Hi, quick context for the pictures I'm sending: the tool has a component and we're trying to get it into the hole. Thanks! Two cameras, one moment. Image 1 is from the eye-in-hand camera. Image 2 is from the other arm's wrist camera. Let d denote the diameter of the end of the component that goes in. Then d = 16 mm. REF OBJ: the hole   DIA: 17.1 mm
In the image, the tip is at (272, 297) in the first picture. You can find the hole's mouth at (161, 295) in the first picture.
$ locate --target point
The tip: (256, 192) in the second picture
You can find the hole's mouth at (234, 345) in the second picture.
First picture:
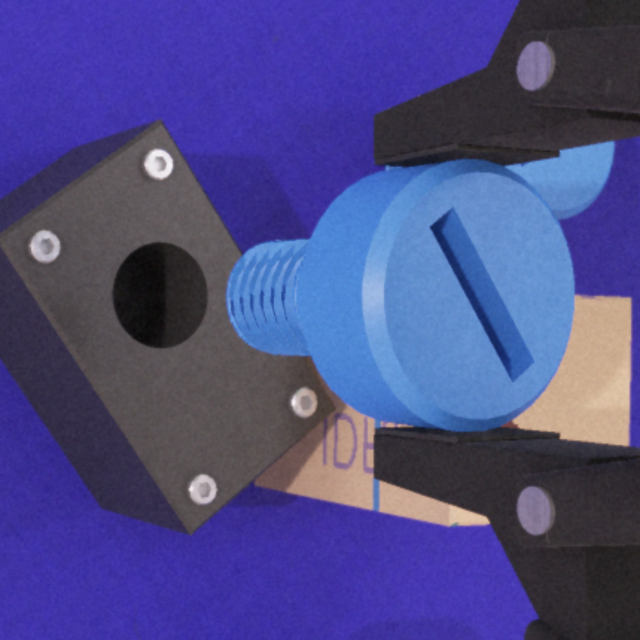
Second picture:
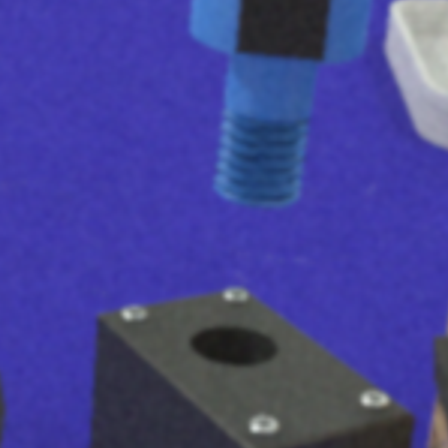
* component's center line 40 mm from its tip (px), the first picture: (466, 296)
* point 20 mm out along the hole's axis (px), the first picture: (221, 291)
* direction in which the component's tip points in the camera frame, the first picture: [-0.45, -0.02, 0.89]
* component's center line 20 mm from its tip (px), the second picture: (270, 88)
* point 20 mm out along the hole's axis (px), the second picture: (243, 250)
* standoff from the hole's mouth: 32.1 mm
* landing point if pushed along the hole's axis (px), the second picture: (241, 349)
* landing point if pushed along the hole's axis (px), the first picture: (169, 302)
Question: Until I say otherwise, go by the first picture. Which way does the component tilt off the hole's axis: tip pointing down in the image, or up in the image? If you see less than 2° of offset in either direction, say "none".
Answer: none
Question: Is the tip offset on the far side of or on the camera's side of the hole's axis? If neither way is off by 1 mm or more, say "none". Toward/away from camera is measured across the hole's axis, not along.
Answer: far side
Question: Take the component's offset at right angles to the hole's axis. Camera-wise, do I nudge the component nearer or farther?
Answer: nearer
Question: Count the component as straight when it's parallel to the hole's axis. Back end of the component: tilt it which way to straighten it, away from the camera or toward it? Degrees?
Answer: Toward the camera, 2°
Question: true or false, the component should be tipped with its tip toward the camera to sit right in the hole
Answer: false
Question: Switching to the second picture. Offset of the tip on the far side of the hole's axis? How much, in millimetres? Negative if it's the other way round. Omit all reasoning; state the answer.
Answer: -1.1
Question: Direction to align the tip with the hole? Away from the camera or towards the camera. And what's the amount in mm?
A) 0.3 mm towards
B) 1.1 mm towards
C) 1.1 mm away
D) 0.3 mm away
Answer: C
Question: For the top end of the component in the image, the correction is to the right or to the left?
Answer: left
